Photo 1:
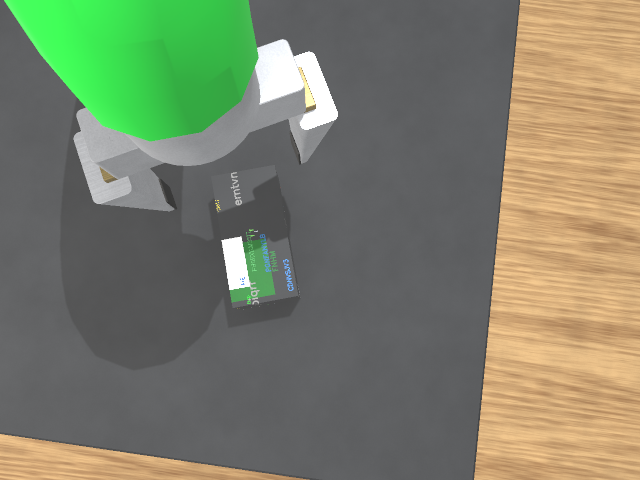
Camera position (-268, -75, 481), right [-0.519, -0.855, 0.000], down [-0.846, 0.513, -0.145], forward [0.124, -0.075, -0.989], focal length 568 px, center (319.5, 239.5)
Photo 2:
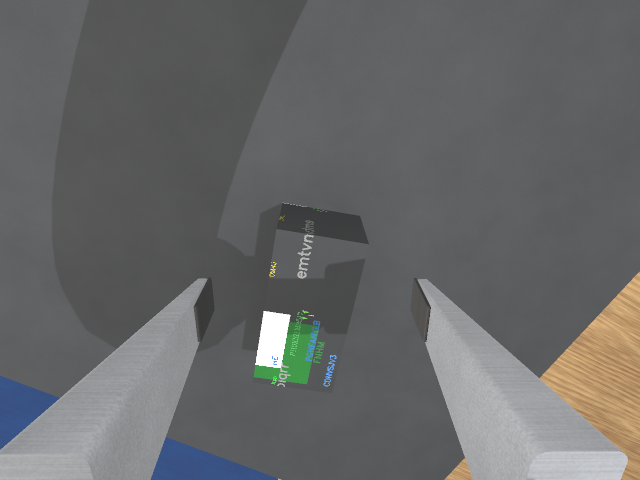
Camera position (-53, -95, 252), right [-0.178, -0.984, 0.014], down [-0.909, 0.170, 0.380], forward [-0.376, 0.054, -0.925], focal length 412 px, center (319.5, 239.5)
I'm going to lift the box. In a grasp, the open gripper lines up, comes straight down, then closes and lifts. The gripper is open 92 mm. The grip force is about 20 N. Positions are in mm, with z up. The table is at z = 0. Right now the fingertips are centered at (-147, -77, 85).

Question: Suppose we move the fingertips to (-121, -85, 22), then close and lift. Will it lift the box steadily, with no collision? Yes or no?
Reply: No
